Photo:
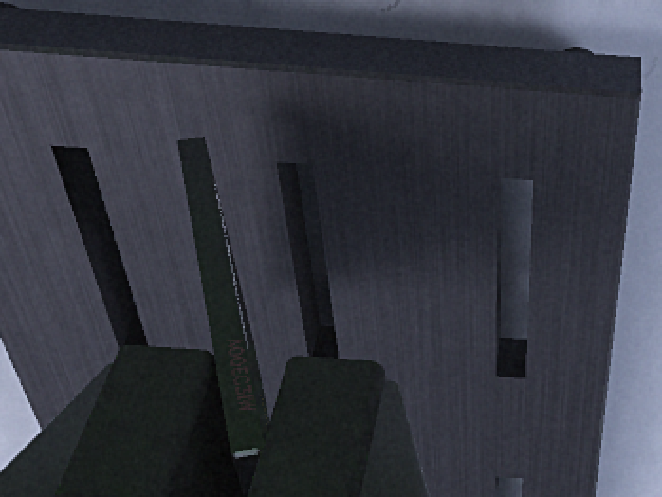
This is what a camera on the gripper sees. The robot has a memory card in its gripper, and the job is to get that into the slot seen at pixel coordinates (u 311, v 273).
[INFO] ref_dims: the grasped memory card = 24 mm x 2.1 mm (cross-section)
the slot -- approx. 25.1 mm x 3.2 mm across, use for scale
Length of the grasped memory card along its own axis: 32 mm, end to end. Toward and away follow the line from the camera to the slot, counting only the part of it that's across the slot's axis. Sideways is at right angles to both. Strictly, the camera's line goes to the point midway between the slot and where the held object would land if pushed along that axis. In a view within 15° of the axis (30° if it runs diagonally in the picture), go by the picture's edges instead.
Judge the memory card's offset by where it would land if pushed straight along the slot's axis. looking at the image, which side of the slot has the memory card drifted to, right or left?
left
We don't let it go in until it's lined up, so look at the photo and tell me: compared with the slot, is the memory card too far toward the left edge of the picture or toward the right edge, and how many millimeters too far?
Toward the left edge, 8.4 mm
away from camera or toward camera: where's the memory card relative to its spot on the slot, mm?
toward camera, 5.5 mm
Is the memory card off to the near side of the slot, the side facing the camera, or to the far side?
near
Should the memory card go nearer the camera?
No
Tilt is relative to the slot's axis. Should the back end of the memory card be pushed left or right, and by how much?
Left, 20°
